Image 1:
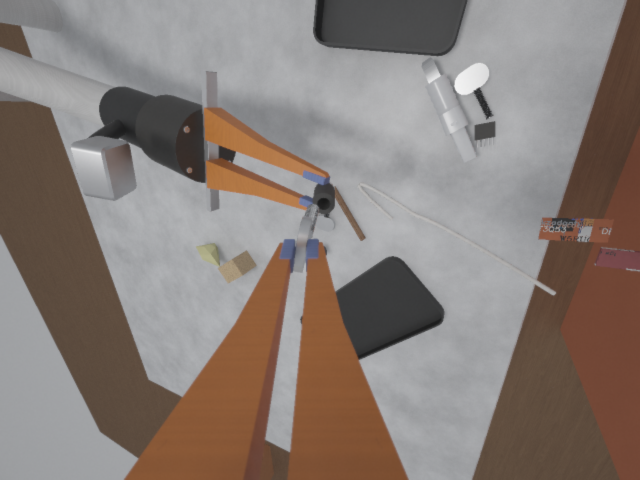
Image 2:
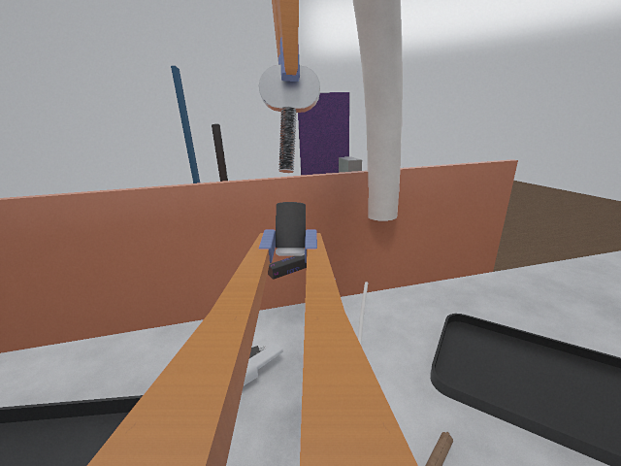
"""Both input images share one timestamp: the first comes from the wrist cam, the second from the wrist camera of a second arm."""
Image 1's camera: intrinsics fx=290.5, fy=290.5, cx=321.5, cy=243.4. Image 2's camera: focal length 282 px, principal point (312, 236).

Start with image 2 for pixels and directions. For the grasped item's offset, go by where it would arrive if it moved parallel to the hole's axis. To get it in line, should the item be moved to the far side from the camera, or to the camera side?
To the far side from the camera, 6.5 mm.
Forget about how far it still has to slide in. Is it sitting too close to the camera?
Yes
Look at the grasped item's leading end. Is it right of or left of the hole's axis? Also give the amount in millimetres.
Left, 2.4 mm
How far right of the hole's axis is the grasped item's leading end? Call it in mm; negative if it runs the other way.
-2.4
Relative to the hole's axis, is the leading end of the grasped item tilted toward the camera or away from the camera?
Away
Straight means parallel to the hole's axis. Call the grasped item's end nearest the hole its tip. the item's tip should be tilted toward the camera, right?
yes
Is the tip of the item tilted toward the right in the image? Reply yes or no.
no
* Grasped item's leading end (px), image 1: (313, 209)
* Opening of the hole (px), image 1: (323, 203)
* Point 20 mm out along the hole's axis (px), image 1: (322, 216)
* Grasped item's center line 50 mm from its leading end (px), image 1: (299, 254)
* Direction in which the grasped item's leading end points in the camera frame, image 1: [0.10, -0.54, 0.83]
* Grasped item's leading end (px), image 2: (286, 171)
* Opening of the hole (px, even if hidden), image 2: (290, 204)
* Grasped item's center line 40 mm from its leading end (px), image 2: (289, 91)
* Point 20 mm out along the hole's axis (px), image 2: (291, 166)
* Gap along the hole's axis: 15.5 mm
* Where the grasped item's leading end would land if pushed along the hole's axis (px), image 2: (286, 202)
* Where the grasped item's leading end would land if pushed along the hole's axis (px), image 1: (314, 199)
